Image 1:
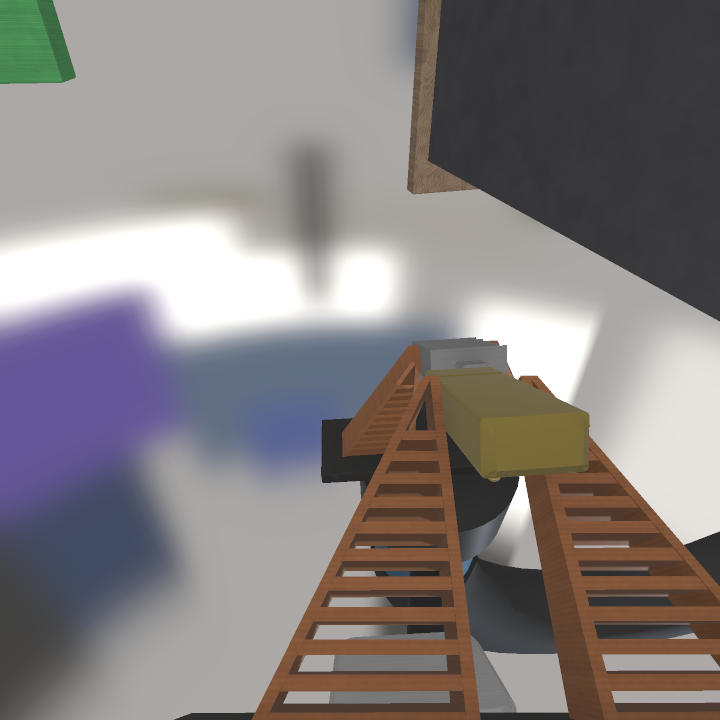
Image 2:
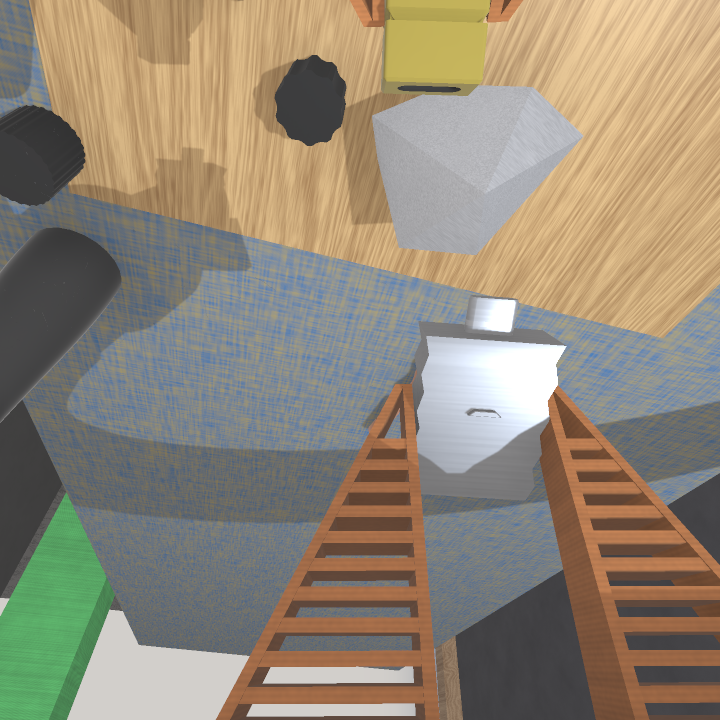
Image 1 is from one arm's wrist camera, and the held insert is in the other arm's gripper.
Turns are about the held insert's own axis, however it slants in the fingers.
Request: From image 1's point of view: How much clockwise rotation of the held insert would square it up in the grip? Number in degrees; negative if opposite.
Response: 0.0

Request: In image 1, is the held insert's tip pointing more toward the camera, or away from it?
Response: toward

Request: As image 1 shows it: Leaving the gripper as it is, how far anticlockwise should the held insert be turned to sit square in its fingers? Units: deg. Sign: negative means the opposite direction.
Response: 0.0
